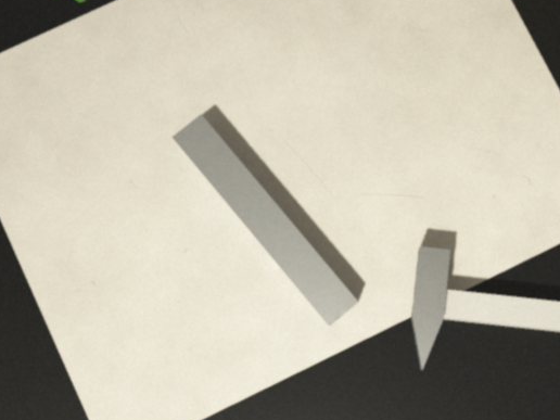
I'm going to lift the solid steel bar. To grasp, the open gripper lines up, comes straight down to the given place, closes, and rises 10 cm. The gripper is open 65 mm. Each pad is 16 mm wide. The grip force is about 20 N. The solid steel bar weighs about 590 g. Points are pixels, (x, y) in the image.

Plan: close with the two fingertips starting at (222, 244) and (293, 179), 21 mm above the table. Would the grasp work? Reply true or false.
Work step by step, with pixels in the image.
Way in: clear.
Between the pads: nothing. They close 4 mm short of it.
Answer: false
